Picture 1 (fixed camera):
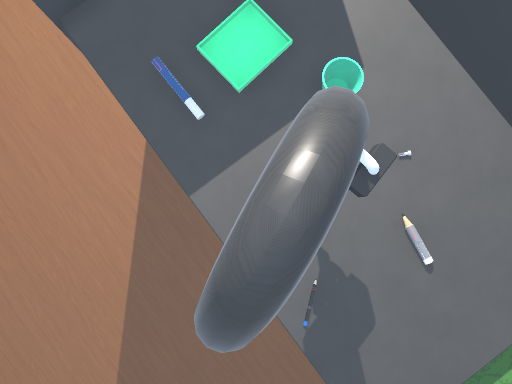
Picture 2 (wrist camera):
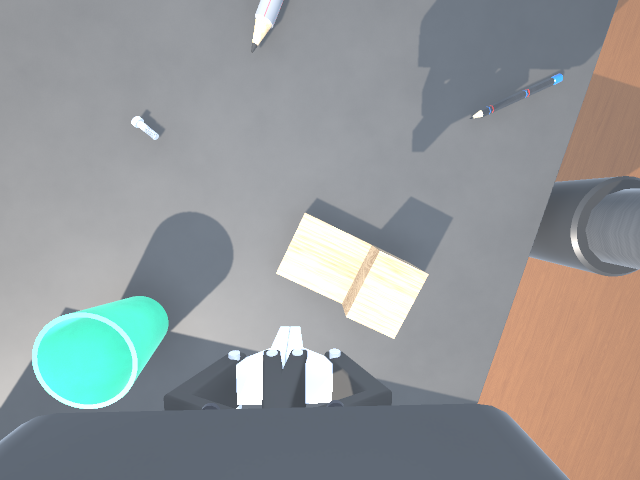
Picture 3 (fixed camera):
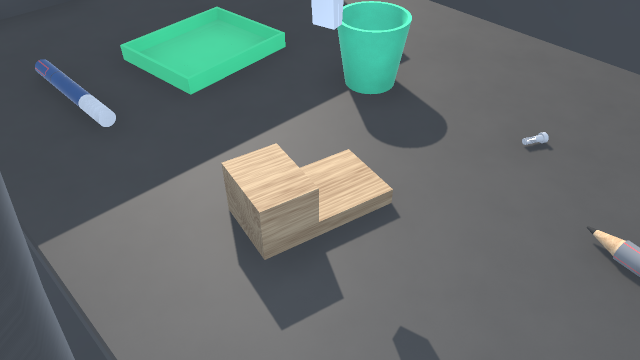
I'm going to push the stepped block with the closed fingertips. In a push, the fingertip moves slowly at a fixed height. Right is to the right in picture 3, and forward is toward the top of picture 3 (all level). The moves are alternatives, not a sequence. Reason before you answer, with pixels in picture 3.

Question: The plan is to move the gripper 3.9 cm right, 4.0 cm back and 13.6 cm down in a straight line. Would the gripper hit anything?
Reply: Path of the gripper's tip: [327, 24] to [376, 212]
Height above the table: 12.7 cm to -0.9 cm
After 12.3 cm, a finger hits the stepped block at [379, 188].
Answer: Yes.

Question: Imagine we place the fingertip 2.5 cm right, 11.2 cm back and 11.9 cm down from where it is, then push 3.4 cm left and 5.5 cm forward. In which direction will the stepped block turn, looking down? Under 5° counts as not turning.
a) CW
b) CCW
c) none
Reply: Center of mass: [291, 196]
Path: [366, 270] to [315, 212]
Looking along the push, its line passes 1.1 cm right of the center of mass.
Pushing on the right turns it counterclockwise.
Answer: b
